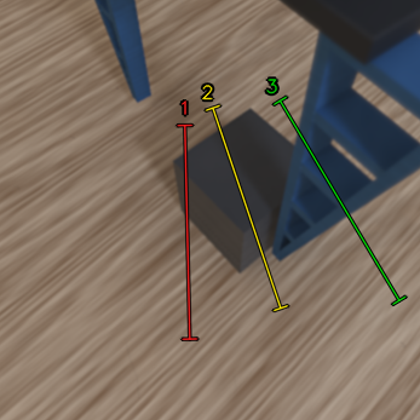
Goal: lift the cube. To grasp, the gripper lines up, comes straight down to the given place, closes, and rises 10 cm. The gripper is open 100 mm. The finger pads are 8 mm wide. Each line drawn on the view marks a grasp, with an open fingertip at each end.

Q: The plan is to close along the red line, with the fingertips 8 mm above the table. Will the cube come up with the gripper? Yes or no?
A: No
